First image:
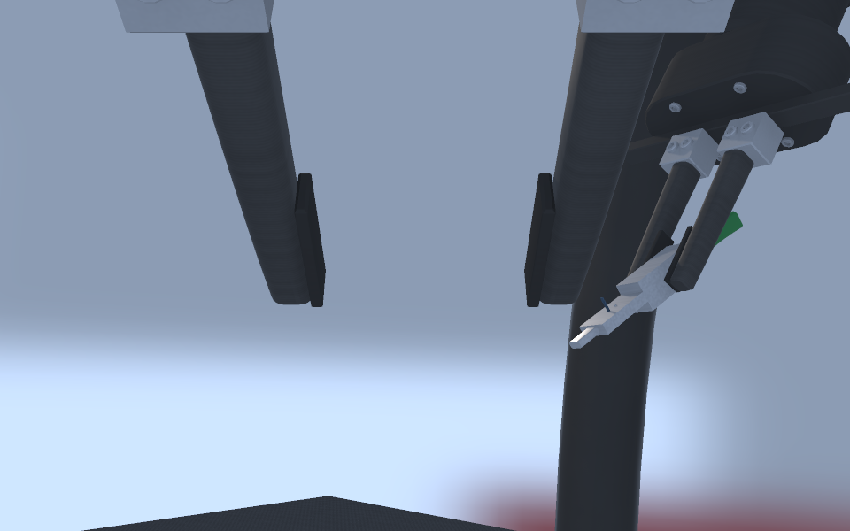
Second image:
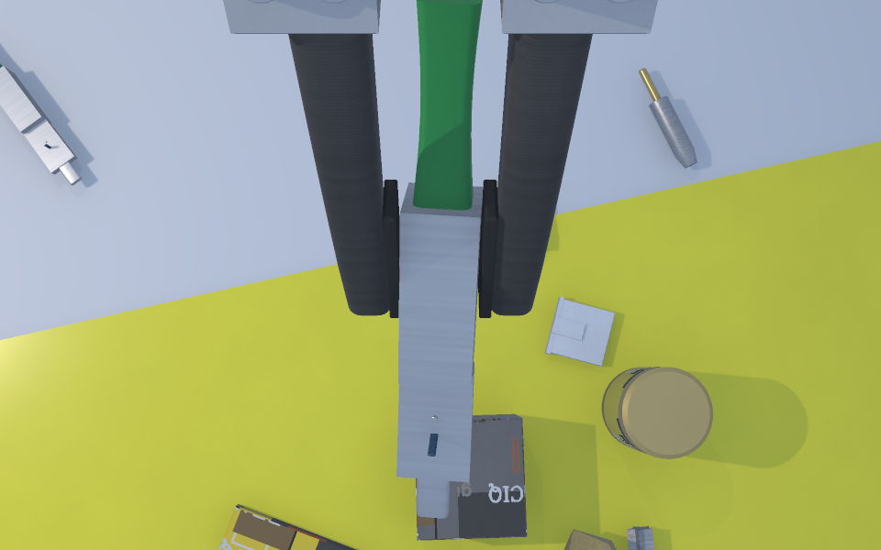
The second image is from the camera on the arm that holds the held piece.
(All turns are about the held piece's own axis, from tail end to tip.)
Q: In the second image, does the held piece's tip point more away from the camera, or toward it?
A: Away
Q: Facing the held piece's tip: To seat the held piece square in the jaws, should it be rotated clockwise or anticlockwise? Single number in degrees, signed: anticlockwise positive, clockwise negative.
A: -5
